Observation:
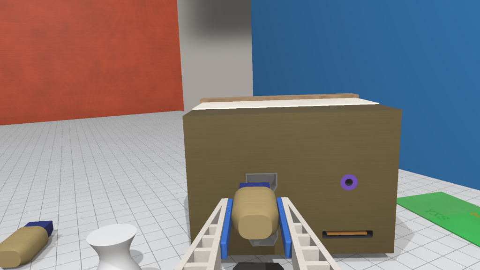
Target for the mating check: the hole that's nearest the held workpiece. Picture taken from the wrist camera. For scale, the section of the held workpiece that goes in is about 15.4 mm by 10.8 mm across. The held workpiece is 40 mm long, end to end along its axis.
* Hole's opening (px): (261, 184)
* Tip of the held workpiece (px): (254, 192)
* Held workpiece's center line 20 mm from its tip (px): (254, 207)
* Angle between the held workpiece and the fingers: 0 degrees
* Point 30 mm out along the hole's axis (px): (263, 205)
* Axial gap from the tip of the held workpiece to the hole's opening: 10.2 mm
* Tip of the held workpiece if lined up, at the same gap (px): (262, 190)
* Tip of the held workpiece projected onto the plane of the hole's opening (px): (254, 185)
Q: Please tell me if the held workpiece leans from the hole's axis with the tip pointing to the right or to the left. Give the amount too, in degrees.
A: 0 degrees
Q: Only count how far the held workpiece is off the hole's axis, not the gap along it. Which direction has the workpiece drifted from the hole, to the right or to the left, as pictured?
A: It has drifted to the left.
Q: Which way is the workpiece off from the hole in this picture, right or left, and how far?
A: Left, 4.0 mm
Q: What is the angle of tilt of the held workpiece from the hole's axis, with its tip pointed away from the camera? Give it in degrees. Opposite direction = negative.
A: 0
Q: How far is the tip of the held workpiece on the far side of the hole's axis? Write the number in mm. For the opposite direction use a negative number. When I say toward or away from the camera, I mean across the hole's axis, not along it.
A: 0.7
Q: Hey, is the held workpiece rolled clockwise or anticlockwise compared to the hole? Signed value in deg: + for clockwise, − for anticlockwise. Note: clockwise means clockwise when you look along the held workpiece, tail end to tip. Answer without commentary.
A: 0
